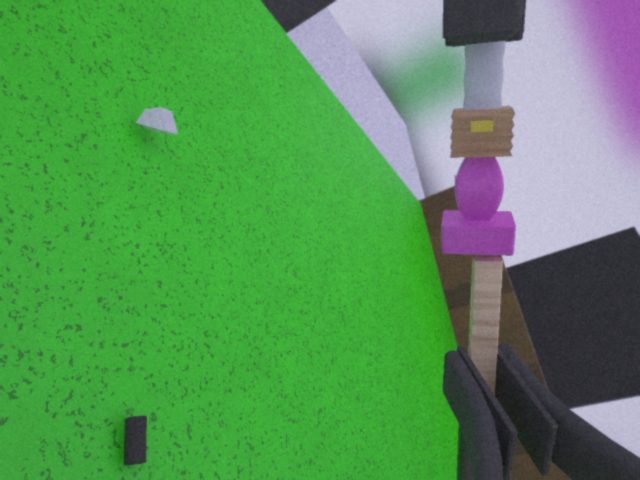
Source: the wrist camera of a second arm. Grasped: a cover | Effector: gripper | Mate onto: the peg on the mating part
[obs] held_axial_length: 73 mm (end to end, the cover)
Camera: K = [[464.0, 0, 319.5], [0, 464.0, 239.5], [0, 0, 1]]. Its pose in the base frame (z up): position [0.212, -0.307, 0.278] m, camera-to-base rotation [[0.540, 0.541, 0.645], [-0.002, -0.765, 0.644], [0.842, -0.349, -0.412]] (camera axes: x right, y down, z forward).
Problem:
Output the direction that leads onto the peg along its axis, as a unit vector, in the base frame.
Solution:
[0.71, -0.57, -0.41]

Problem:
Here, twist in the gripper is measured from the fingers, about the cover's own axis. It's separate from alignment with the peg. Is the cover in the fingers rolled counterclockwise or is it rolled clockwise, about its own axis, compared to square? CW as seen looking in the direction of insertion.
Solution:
Counterclockwise

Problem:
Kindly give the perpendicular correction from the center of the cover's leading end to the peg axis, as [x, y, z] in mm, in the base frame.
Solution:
[-0.6, -2.8, 3.0]

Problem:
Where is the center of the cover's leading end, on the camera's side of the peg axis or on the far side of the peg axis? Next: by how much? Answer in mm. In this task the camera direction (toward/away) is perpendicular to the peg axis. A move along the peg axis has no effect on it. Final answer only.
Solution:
2.6 mm to the far side

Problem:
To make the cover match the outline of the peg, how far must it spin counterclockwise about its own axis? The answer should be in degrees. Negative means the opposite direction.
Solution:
9

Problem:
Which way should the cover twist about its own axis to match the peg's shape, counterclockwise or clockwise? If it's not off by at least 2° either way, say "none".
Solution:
Counterclockwise

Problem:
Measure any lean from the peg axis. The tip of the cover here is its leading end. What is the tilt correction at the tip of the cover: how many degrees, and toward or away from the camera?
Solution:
5° toward the camera

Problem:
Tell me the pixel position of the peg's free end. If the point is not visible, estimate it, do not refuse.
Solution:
[487, 259]

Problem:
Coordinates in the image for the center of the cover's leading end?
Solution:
[476, 245]

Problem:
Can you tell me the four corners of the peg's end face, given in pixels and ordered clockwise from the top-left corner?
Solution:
[471, 257], [500, 257], [503, 261], [474, 261]

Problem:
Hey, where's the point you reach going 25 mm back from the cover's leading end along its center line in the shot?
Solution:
[479, 161]

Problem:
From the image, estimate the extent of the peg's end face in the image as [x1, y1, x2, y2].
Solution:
[471, 257, 503, 261]

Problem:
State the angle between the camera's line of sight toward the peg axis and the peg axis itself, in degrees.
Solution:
73

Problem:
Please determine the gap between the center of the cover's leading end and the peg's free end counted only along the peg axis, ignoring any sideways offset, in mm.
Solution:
3.3

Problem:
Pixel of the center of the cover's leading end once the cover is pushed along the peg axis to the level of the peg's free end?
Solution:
[475, 256]

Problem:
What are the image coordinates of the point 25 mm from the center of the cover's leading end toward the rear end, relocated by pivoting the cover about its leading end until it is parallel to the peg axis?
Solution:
[480, 160]
